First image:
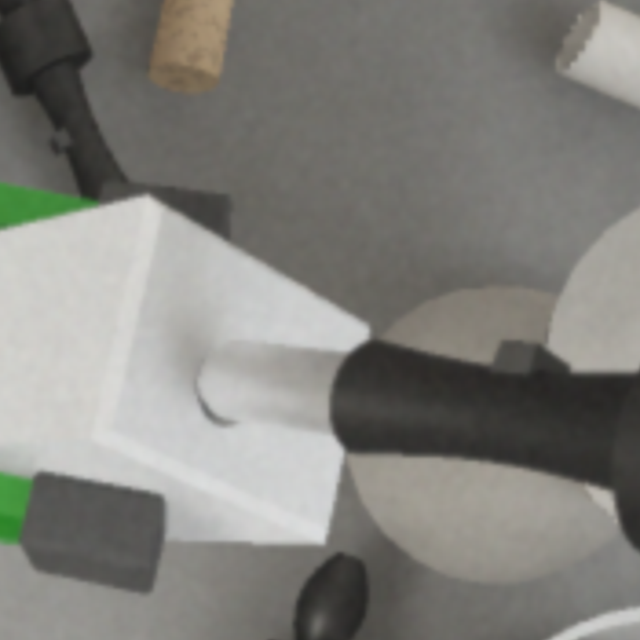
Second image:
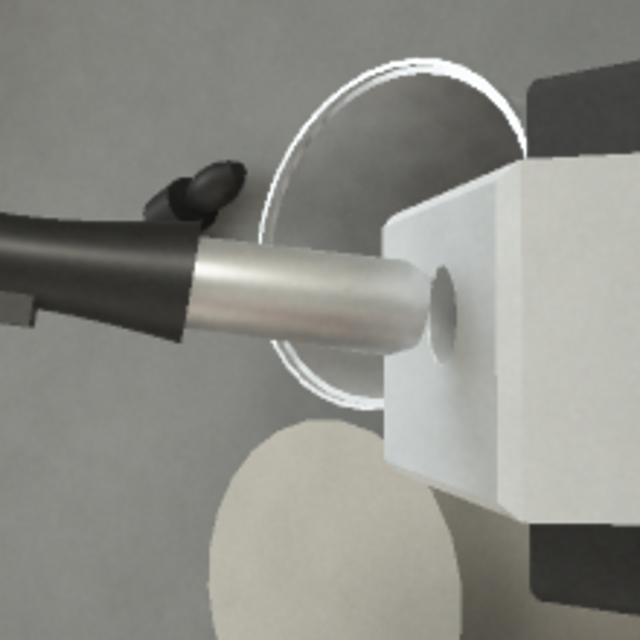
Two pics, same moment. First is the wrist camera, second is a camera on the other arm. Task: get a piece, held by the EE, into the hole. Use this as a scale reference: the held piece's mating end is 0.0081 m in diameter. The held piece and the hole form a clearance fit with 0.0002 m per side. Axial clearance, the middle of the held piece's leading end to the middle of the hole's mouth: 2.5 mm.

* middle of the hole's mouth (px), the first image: (224, 387)
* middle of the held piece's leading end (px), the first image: (219, 377)
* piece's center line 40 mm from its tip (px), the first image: (595, 428)
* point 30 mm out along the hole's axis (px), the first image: (487, 364)
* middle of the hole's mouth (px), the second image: (441, 316)
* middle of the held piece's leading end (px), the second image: (420, 311)
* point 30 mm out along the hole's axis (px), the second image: (77, 324)
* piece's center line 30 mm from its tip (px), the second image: (53, 265)
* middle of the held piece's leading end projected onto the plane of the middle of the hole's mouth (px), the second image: (453, 310)
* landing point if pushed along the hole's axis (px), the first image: (201, 379)
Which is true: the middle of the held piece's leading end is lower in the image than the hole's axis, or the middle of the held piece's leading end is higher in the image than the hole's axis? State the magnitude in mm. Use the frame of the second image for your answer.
higher, 0.4 mm
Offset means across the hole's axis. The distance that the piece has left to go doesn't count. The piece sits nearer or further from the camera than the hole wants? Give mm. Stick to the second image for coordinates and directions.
Nearer, 3.6 mm.
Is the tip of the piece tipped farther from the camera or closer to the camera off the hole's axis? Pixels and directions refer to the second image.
closer
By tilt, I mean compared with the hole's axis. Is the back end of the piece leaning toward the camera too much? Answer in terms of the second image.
No
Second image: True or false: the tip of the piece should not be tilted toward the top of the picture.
False
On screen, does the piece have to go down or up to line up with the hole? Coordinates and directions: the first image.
Down
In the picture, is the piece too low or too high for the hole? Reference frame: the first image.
It's too high in the picture.
